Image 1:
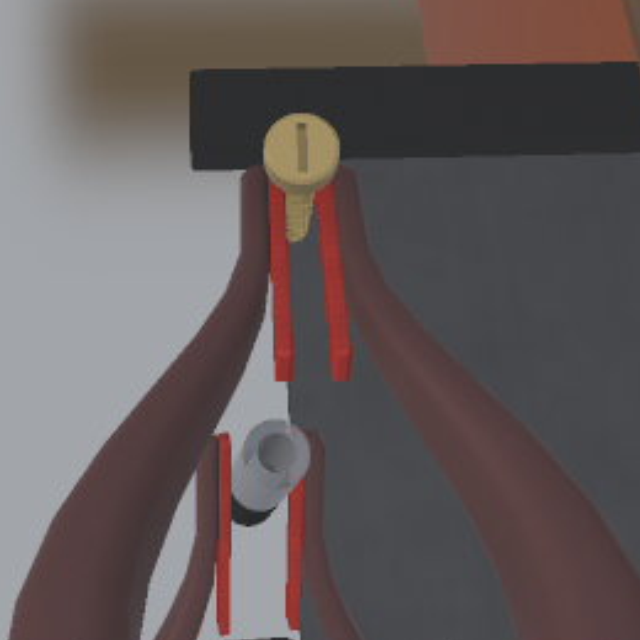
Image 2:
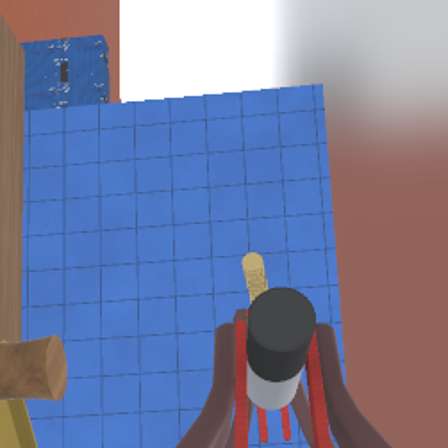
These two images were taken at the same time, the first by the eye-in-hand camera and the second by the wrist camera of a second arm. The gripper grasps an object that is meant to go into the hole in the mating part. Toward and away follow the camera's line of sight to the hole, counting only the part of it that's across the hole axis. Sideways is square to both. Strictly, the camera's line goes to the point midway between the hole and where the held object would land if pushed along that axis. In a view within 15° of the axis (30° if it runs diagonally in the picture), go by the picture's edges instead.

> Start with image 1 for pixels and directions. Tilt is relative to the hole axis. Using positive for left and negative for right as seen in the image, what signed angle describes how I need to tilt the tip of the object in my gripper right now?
2.9°

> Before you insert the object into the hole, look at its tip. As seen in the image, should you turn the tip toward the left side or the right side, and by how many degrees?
The left side, 2.9 degrees

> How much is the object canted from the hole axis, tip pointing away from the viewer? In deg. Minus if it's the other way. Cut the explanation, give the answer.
+8.6

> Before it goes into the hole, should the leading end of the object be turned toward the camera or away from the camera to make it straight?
toward

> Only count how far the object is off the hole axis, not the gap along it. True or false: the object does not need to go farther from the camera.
True

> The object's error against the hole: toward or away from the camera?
Away
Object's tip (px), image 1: (292, 227)
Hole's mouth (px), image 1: (277, 452)
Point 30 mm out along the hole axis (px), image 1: (307, 406)
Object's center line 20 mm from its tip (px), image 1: (297, 186)
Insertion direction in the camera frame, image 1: [-0.12, 0.44, 0.89]
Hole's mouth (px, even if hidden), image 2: (271, 385)
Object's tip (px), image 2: (252, 261)
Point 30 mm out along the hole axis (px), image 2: (266, 414)
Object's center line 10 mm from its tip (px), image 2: (256, 281)
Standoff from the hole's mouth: 11.5 mm
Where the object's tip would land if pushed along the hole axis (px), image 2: (253, 240)
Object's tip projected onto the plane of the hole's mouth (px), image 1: (282, 254)
